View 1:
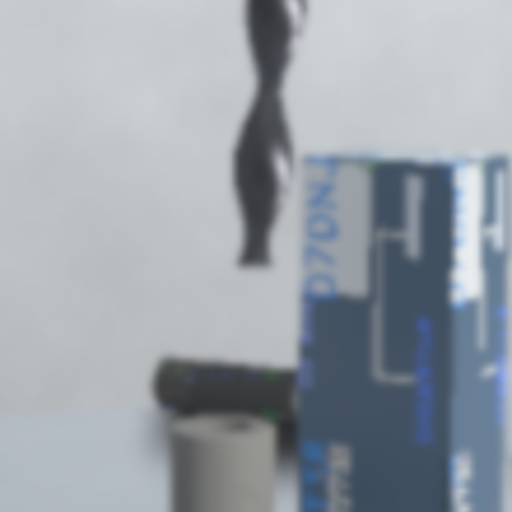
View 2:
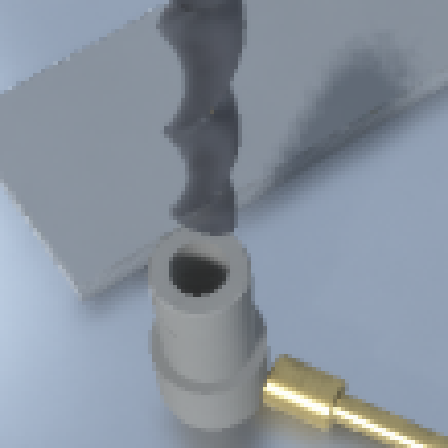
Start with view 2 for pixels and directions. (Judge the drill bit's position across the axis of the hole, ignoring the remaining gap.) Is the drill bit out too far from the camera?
No
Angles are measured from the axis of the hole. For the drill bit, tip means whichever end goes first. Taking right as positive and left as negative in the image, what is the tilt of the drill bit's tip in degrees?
-2.6°
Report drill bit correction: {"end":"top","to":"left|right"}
{"end":"top","to":"left"}
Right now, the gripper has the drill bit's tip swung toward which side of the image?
Left
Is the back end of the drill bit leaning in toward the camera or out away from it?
toward
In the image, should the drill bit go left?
Yes
